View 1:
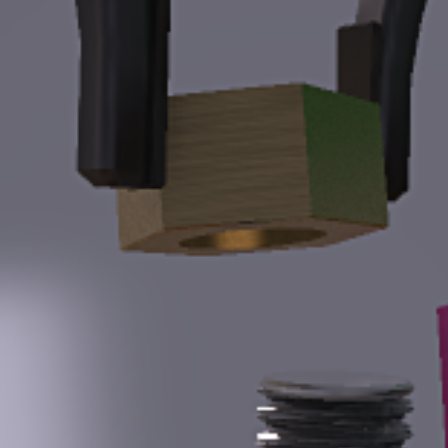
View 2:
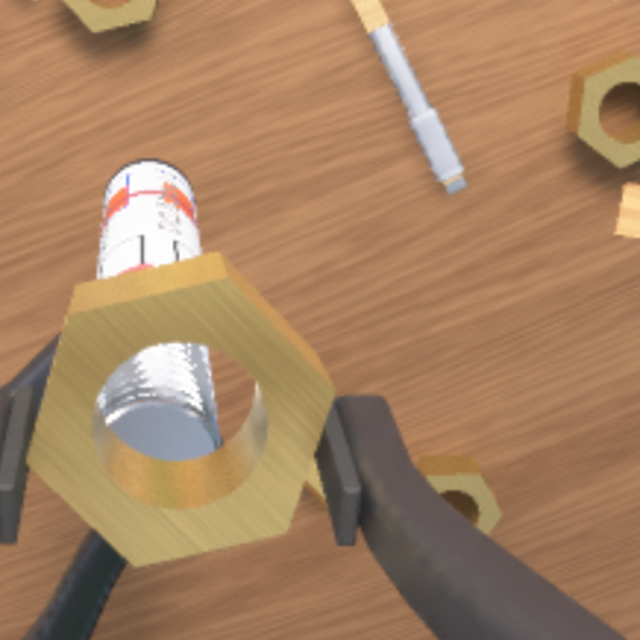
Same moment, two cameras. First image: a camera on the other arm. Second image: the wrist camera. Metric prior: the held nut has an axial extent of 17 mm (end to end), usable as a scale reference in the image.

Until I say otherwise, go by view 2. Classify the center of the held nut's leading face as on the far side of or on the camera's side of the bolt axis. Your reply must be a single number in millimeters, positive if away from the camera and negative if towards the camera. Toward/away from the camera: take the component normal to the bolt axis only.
-19.8
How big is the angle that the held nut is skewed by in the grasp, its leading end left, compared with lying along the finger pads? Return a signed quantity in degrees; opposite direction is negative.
0
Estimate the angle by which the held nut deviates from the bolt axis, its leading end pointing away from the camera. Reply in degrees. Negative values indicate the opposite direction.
+9
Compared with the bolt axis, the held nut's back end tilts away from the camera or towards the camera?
Towards
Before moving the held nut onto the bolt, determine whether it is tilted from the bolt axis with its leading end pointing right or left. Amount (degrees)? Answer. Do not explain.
0°
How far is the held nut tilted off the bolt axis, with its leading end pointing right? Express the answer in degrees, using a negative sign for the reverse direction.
0
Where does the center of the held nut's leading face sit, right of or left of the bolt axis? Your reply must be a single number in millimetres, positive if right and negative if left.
+3.4
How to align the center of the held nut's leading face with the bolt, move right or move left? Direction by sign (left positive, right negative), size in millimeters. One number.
+3.4
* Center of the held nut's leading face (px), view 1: [252, 239]
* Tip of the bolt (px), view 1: [336, 378]
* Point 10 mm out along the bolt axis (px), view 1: [338, 296]
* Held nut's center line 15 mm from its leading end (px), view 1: [245, 130]
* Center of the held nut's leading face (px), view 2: [176, 386]
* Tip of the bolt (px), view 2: [154, 461]
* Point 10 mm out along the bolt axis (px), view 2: [155, 494]
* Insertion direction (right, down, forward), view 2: [-0.02, -0.29, 0.96]
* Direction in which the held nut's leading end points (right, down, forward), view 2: [-0.02, -0.15, 0.99]
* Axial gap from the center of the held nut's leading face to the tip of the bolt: 16.8 mm
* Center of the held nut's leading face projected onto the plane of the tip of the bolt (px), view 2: [173, 336]
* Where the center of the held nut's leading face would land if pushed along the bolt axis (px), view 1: [249, 363]
